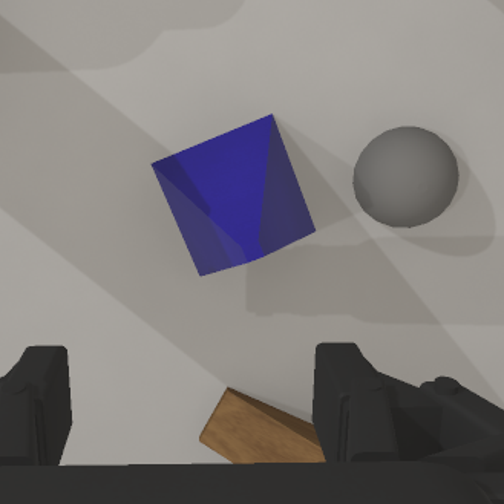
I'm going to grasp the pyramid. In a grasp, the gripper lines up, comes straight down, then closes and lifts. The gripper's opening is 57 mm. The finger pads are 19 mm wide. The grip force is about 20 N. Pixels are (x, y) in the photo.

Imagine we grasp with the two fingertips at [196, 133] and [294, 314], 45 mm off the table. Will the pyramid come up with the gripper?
Yes
